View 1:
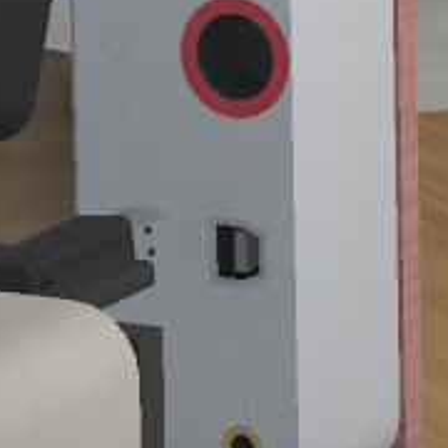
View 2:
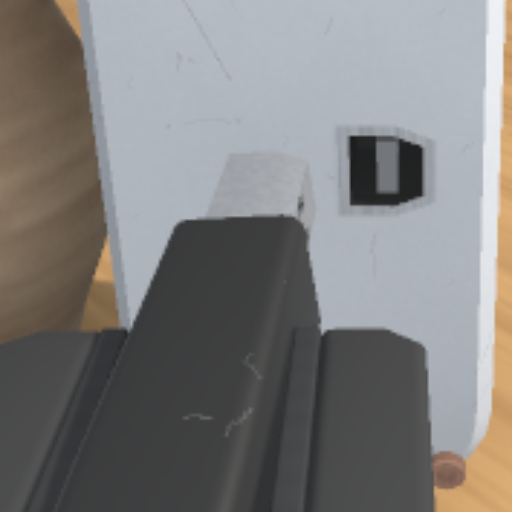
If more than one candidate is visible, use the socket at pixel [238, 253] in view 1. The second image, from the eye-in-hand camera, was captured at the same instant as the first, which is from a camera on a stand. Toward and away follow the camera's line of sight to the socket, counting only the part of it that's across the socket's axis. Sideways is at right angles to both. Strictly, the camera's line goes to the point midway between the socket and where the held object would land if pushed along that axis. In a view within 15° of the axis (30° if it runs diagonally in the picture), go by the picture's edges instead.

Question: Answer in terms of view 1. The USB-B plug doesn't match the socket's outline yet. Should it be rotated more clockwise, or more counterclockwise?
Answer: It should be rotated more clockwise.

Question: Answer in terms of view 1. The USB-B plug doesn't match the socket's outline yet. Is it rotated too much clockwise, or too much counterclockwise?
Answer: It's rotated too much counterclockwise.

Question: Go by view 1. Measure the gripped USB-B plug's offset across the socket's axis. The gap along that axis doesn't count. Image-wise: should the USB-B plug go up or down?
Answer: Down

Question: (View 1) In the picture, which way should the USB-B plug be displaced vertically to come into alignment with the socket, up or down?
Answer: Down

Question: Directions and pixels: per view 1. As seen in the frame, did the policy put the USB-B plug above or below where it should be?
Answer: Above

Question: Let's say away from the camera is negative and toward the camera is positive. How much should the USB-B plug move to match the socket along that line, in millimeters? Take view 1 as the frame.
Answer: +7 mm

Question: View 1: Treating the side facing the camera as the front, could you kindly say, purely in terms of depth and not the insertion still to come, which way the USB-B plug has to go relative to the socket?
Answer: Toward the front

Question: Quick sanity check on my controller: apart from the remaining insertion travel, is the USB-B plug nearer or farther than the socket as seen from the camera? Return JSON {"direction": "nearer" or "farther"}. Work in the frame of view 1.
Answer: {"direction": "farther"}

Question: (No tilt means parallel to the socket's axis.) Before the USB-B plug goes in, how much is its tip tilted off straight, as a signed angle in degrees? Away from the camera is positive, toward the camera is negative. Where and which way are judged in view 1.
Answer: -3°
